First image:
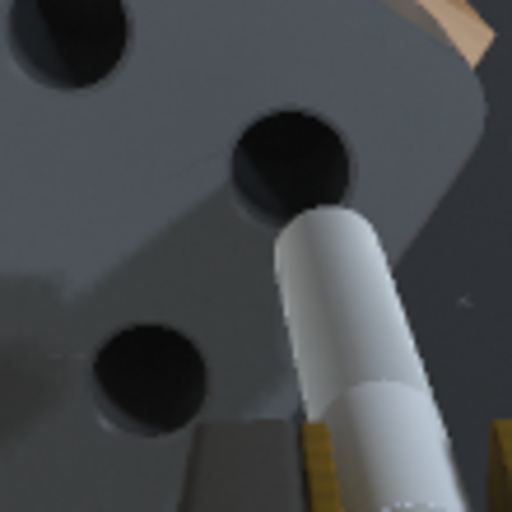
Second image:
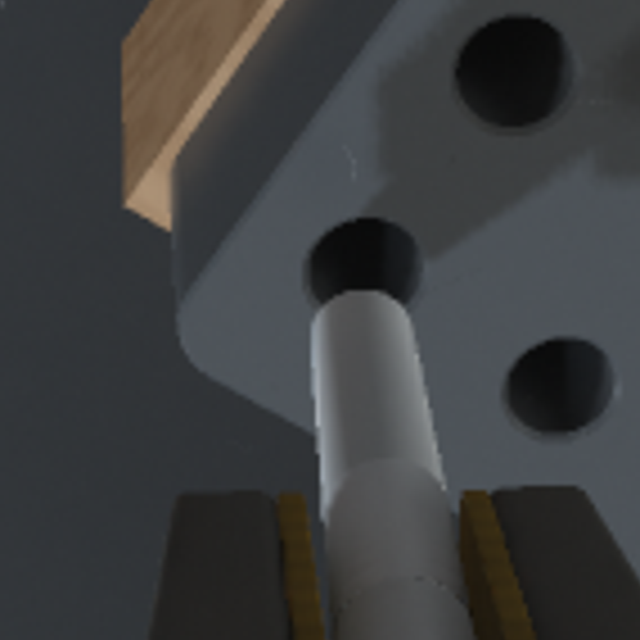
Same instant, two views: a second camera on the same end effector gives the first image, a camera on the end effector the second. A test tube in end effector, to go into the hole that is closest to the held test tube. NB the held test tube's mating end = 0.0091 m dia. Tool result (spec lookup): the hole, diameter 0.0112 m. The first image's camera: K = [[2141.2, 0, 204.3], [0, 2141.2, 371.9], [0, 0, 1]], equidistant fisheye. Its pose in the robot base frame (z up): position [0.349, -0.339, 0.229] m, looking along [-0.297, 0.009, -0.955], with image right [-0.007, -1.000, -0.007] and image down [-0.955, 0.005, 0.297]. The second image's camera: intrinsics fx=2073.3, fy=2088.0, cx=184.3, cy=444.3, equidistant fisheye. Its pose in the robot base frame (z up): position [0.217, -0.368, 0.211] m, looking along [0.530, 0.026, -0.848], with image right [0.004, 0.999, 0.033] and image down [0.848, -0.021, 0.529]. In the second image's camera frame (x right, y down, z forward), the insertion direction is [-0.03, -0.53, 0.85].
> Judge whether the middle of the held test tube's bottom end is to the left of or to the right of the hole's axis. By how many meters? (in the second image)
0.0017 m left

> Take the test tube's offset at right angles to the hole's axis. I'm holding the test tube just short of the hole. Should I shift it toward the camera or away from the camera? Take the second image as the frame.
I should shift it away from the camera.

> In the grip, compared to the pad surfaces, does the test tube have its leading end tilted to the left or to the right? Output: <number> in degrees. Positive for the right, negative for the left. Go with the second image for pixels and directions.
2.2

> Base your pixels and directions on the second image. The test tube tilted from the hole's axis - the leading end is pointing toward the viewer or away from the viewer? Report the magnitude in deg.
8.1° away

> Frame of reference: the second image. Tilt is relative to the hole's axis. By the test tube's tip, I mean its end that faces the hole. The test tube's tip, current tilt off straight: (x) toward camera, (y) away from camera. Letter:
y
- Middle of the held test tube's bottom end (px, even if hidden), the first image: [326, 252]
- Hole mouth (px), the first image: [290, 172]
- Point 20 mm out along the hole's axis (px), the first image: [297, 221]
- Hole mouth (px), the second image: [366, 273]
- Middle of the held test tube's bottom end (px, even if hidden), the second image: [361, 334]
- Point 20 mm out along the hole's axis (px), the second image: [390, 378]
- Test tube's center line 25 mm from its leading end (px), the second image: [378, 454]
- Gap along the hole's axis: 0.0178 m
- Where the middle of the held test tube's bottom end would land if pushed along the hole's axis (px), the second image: [341, 243]
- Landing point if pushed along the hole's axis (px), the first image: [317, 206]

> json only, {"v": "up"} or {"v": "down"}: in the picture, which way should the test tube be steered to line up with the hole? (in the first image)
{"v": "up"}

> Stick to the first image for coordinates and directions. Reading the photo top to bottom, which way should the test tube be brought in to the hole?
Toward the top
